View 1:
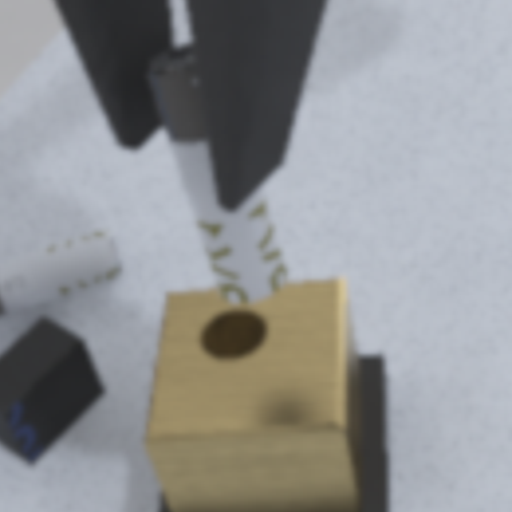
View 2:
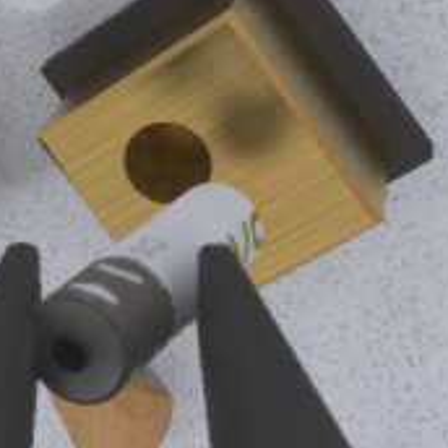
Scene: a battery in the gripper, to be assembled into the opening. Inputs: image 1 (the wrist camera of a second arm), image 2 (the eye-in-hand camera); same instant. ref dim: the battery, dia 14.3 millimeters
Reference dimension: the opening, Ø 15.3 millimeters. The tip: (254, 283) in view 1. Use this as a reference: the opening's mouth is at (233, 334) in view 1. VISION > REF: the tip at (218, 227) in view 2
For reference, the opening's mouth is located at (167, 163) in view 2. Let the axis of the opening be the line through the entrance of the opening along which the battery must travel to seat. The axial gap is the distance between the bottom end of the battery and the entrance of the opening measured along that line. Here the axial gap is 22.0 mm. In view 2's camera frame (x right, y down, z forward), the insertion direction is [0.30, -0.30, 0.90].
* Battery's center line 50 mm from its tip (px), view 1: (183, 54)
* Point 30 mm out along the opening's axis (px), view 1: (206, 232)
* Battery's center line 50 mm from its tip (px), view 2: (74, 350)
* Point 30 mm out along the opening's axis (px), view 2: (133, 237)
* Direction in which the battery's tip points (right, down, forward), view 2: [0.50, -0.19, 0.84]
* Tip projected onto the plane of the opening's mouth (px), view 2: (235, 173)
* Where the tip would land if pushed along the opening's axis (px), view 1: (272, 356)
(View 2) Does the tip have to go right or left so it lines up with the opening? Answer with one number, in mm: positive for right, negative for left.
-11.2
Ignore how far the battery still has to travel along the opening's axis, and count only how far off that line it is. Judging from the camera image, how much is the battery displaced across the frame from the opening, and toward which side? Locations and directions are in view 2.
11.2 mm toward the right
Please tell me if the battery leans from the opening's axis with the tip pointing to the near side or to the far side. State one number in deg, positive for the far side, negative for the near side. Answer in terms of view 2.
1.1
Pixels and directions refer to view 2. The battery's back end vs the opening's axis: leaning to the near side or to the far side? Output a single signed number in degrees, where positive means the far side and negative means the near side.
-1.1
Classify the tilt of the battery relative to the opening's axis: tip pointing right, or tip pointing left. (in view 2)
Right
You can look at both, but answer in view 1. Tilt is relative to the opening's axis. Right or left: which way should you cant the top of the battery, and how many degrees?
Right, 3.7 degrees
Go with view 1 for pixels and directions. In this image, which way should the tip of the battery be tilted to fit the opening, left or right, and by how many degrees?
Left, 3.7 degrees
